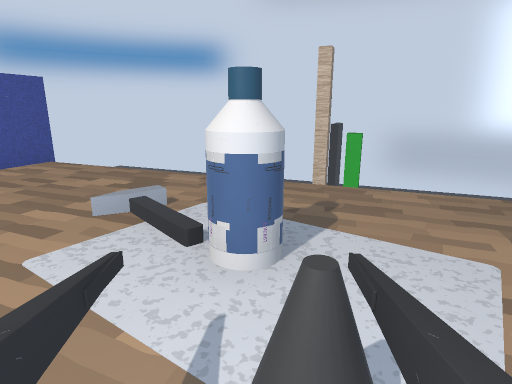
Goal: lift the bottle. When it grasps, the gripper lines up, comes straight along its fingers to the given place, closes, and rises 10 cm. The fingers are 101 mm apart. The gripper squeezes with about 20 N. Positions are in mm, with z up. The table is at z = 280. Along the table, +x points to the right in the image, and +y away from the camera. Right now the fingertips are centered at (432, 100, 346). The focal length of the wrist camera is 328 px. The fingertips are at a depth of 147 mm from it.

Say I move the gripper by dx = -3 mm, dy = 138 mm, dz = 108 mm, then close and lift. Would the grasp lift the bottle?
No.
